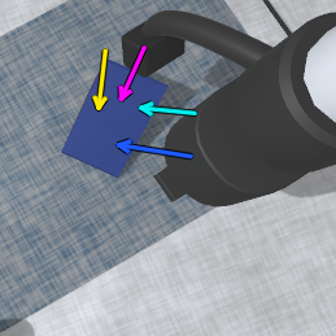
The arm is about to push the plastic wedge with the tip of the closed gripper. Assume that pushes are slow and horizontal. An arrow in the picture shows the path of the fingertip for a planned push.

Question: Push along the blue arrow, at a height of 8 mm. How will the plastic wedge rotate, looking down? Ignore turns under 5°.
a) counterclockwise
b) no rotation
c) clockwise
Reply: c
